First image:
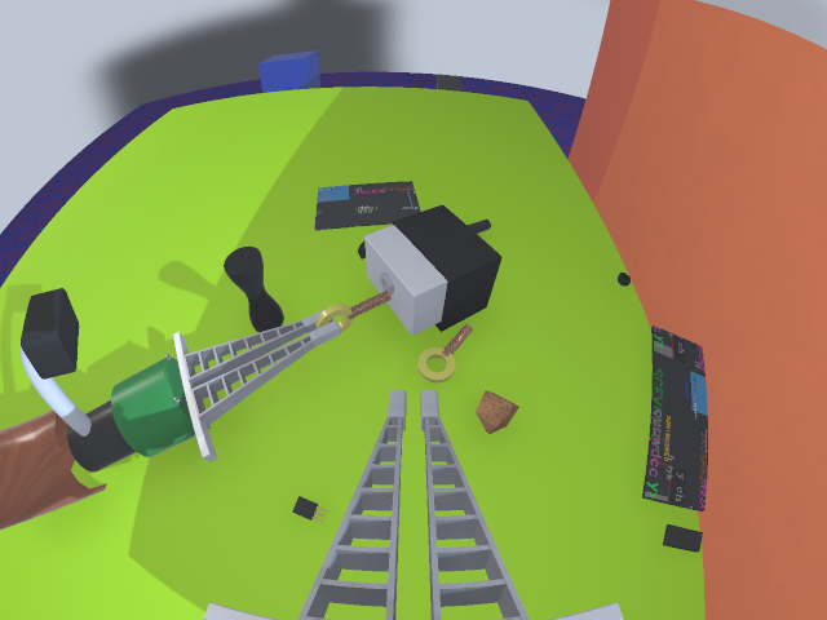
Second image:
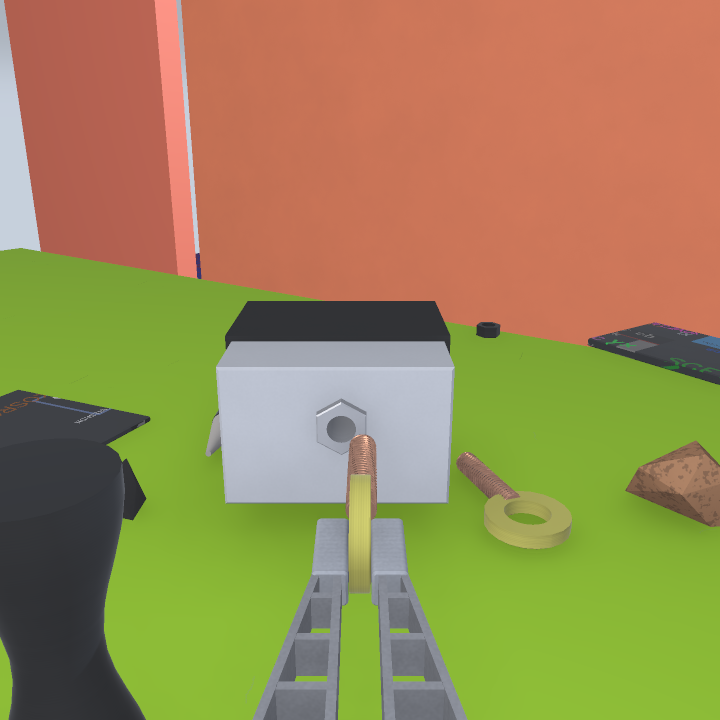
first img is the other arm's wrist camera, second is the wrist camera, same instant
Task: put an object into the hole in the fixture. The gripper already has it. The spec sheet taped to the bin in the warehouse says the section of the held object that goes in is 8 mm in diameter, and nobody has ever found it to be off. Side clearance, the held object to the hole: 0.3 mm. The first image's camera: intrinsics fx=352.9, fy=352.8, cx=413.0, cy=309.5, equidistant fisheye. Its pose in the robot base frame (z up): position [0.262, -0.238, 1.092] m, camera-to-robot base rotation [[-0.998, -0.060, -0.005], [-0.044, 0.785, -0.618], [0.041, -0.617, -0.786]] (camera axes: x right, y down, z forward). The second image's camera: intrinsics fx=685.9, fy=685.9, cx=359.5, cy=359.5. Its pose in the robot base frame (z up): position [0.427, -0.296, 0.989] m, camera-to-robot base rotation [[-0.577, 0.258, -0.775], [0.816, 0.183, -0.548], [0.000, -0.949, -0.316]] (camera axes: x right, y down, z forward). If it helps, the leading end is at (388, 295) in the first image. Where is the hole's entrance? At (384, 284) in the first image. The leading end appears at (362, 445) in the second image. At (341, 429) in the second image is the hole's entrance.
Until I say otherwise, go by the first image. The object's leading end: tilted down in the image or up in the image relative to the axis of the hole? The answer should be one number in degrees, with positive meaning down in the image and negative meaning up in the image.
-1
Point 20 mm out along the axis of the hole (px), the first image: (359, 295)
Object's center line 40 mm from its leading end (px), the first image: (338, 319)
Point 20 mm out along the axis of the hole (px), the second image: (339, 460)
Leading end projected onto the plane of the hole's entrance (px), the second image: (362, 445)
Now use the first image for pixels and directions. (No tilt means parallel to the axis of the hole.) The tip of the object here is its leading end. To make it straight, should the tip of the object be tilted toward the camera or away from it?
The tip should be tilted 3° away from the camera.
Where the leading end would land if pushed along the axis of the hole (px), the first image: (389, 294)
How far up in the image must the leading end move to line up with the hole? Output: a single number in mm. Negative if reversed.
8.0
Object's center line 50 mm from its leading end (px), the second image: (360, 552)
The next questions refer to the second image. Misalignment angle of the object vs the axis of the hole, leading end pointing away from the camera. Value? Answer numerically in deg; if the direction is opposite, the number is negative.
-3
